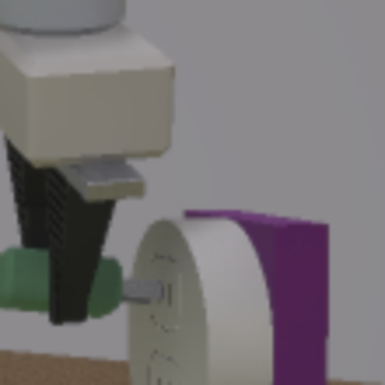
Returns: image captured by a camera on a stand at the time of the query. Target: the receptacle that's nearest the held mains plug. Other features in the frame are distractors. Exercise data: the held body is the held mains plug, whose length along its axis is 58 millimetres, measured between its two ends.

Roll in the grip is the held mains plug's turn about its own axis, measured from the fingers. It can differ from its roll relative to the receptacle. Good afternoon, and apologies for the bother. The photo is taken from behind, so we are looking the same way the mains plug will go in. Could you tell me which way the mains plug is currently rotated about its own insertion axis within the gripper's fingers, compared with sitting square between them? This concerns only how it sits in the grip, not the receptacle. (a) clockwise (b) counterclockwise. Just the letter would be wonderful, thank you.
b

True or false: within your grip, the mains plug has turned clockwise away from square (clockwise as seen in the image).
False

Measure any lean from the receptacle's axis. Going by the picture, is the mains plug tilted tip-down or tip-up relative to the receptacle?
tip-down

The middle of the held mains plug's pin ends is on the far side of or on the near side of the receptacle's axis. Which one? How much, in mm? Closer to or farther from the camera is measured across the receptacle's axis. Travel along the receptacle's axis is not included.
Unclear from this view: probably between 4 mm to the near side and 12 mm to the far side. I'd look again from closer, or from another side.

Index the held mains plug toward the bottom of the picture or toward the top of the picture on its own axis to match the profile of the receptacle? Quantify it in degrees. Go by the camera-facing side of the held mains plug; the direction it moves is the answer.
Can't tell exactly from this view: probably between 6° up and 35° down. I'd look again from closer, or from another side.
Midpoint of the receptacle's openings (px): x=164, y=292
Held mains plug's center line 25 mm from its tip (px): x=88, y=286
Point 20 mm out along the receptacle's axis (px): x=109, y=294
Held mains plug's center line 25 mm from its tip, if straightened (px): x=88, y=295
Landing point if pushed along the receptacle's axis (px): x=164, y=293
